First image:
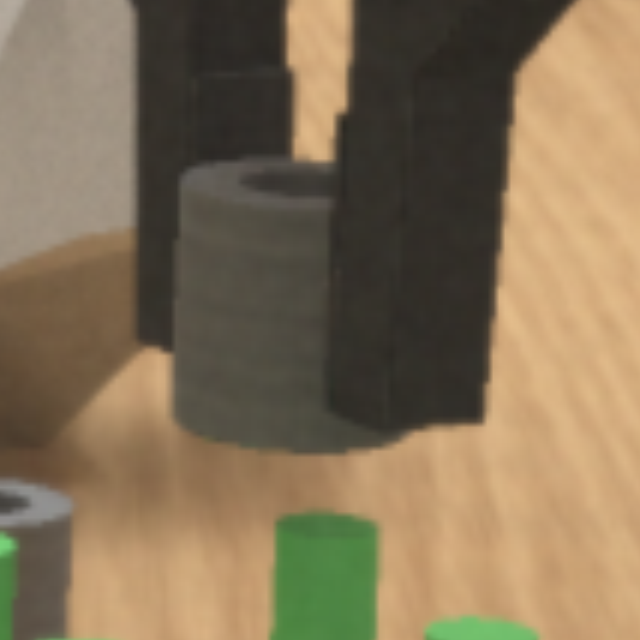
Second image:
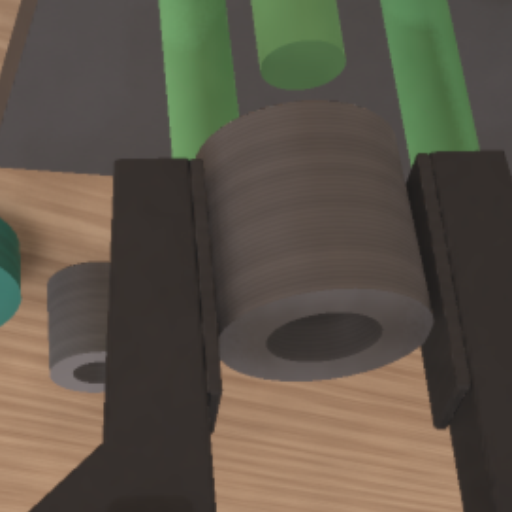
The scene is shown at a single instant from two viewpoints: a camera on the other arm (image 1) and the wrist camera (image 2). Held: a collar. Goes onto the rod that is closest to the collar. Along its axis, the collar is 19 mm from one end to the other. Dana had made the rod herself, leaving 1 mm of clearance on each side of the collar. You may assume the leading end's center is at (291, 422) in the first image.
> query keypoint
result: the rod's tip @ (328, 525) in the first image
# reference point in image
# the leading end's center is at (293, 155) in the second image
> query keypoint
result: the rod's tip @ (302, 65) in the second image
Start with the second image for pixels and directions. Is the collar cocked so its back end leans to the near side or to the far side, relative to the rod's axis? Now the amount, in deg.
0.3° to the far side
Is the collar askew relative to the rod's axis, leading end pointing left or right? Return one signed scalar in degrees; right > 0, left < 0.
-1.2
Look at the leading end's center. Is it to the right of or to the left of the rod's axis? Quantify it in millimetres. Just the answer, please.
2.0 mm left
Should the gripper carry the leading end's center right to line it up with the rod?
yes
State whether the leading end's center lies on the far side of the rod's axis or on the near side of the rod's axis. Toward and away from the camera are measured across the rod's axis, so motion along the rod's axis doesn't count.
far side
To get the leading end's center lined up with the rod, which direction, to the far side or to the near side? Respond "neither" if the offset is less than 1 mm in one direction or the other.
near side
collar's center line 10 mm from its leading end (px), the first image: (298, 296)
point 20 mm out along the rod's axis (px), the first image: (340, 273)
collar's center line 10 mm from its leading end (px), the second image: (309, 248)
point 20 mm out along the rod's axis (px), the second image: (330, 251)
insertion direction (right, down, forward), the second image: [-0.03, -0.85, 0.52]
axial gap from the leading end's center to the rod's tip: 8.2 mm
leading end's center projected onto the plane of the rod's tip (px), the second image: (284, 83)
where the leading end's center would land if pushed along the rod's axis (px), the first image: (286, 524)
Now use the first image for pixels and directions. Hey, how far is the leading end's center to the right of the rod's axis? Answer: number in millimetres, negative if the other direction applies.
-3.2
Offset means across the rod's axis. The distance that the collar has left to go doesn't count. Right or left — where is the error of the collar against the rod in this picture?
Left
